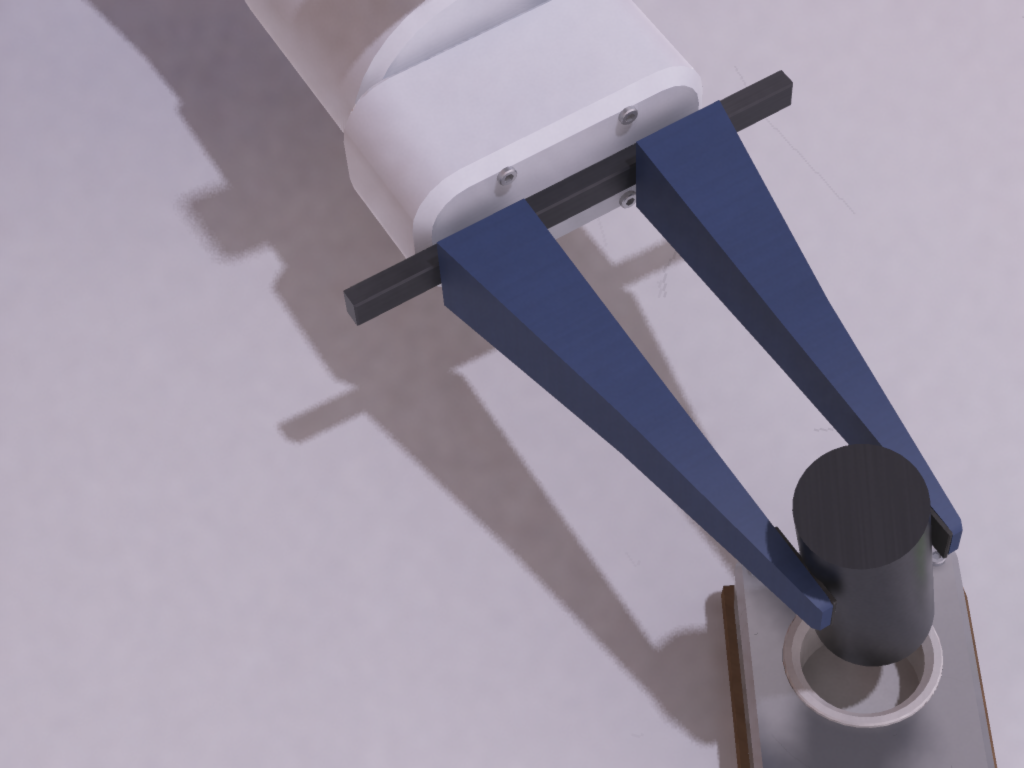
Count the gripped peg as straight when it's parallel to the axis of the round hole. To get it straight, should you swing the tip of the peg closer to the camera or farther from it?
closer

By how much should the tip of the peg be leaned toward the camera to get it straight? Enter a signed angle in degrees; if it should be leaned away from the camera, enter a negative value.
11°

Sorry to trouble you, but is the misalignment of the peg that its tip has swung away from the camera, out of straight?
Yes

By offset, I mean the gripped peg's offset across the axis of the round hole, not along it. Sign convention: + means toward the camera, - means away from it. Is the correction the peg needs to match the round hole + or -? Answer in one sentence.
The correction is +.

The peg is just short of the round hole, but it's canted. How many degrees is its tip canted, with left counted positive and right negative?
-4°

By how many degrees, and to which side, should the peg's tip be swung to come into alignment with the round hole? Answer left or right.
4 degrees, left

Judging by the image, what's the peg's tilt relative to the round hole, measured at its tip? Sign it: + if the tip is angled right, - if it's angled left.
4°

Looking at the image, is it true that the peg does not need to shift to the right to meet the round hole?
Yes

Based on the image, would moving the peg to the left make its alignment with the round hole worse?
No

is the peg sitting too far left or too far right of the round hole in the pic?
too far right
